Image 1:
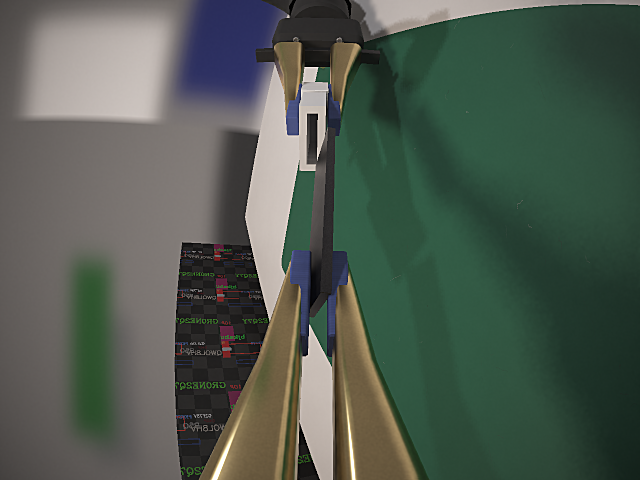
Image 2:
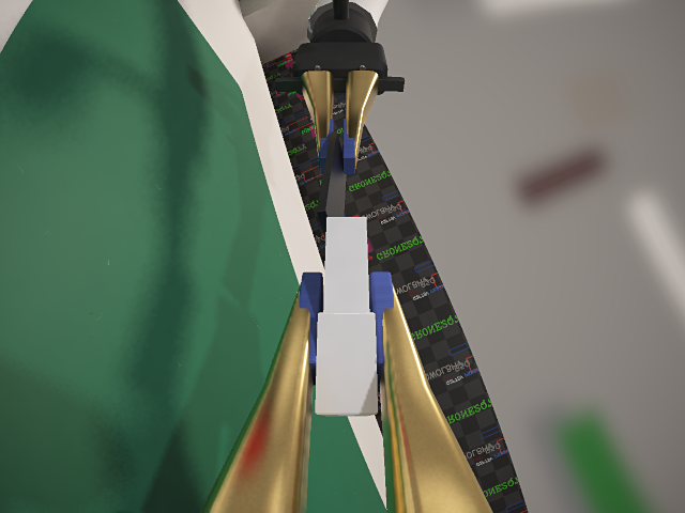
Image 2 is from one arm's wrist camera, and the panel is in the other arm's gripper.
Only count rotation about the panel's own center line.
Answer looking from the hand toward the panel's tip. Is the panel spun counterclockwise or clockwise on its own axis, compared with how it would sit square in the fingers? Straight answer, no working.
Clockwise
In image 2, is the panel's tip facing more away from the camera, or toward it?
Toward
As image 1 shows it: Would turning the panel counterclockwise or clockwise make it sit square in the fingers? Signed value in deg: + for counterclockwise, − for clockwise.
12
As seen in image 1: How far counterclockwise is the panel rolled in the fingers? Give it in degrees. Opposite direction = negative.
-12
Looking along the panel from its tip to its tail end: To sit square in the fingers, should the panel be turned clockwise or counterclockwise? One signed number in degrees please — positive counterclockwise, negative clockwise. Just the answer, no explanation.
-12
